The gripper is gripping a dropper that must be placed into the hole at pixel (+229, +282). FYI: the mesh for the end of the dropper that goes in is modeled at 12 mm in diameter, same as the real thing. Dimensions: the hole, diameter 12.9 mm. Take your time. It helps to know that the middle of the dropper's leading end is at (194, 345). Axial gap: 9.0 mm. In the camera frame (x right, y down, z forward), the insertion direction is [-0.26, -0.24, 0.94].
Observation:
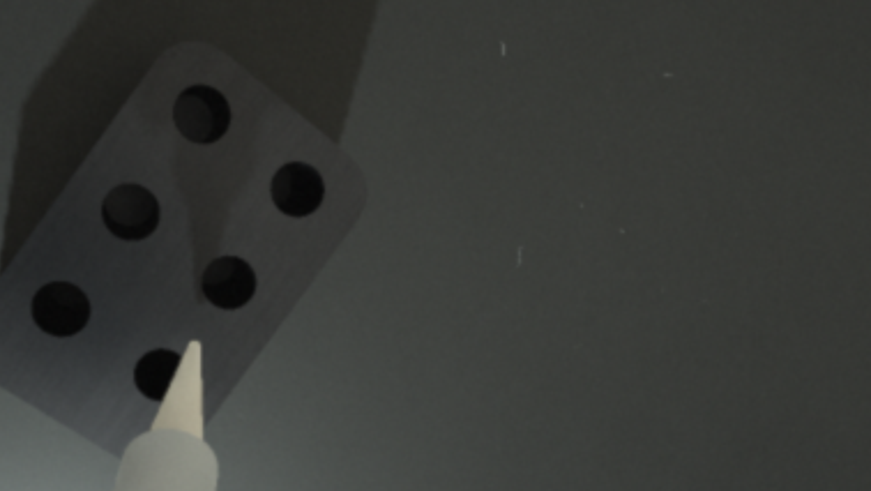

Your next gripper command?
Tilt the dropper's back end 10.5° right and 18.1° up in the image, pivoting on its tip. Move the dropper 9 mm right and 13 mm up in the image. Then guide it straight in.
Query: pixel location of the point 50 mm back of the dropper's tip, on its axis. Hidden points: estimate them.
(166, 484)
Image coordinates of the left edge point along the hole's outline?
(201, 283)
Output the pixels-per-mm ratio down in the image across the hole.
4.3
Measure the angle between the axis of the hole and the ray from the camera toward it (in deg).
10.0°
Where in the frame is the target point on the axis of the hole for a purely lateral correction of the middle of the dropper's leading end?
(233, 288)
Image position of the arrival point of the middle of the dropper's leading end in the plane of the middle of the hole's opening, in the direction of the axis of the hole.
(191, 337)
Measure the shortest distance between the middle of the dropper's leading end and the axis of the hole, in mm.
16 mm
